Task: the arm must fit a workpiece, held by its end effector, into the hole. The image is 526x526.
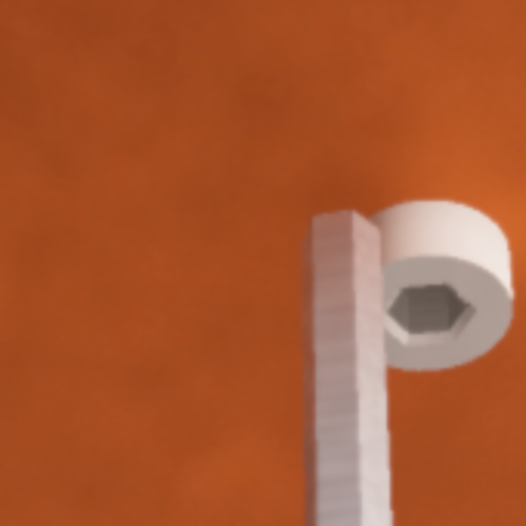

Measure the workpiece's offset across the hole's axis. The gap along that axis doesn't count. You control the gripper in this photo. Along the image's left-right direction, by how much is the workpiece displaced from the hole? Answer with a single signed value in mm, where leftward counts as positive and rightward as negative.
+6.7 mm
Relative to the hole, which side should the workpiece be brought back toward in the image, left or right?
Right
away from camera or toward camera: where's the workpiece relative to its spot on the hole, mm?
toward camera, 12.4 mm
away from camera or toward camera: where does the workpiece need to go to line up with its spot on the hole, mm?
away from camera, 12.4 mm
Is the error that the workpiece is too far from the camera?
No
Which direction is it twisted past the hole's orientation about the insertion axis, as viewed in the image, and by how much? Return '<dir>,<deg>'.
counterclockwise,6
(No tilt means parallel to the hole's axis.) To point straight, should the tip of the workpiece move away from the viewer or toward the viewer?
away
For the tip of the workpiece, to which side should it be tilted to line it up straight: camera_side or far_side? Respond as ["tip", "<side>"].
["tip", "far_side"]
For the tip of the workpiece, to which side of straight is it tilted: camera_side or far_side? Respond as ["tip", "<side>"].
["tip", "camera_side"]
